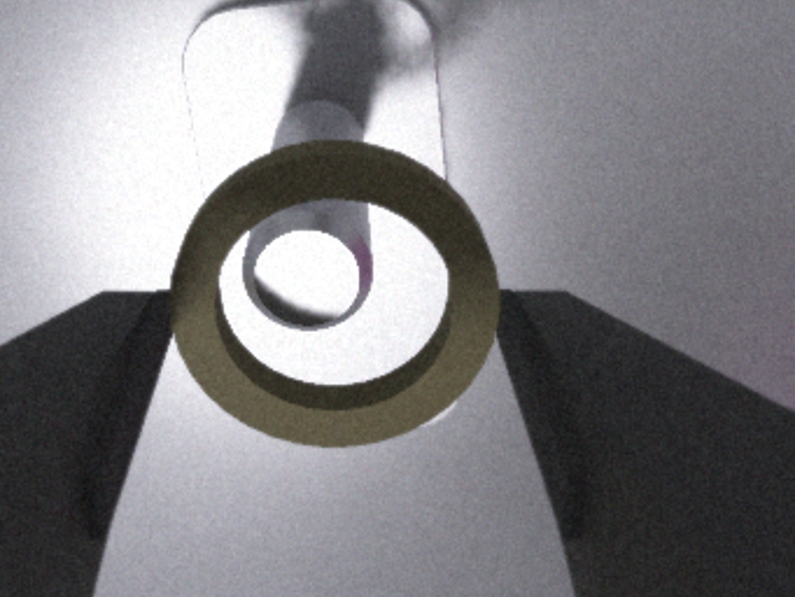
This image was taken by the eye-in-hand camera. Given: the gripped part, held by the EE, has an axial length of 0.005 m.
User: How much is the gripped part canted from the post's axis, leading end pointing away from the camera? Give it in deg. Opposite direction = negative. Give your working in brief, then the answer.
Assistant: If it were straight, the gripped part would be seen about 28° from end-on
It's seen about 30° from end-on
Its tail end leans 30 - 28 = 2° farther from the camera, so its leading end points closer to the camera
=> -2
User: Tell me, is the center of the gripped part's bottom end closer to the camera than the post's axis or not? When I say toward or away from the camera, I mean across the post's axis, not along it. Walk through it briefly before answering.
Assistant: Leading end at (334,287), post at (306,279)
Gap along the axis ≈ 9.1 mm
Pushed straight on, it lands at (334,254)
Its miss has a component of 26.4 px closer to the camera
Scale that way ≈ 6.69 px/mm
Offset = 26.4 / 6.69 = 3.9 mm
=> yes
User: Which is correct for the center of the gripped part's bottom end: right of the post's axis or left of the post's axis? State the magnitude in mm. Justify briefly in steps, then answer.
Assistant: Leading end at (334,287), post at (306,279)
Gap along the axis ≈ 9.1 mm
Pushed straight on, it lands at (334,254)
Its miss has a component of 26.6 px right
Scale that way ≈ 7.36 px/mm
Offset = 26.6 / 7.36 = 3.6 mm
=> right, 3.6 mm
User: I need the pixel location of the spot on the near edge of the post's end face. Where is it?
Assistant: (309,230)
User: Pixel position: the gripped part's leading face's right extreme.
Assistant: (491,294)
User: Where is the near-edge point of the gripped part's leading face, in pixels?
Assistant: (343,138)
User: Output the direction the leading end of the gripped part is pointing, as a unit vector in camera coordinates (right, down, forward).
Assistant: [0.00, -0.29, 0.96]
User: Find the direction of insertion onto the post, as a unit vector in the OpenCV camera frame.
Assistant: [0.01, -0.27, 0.96]
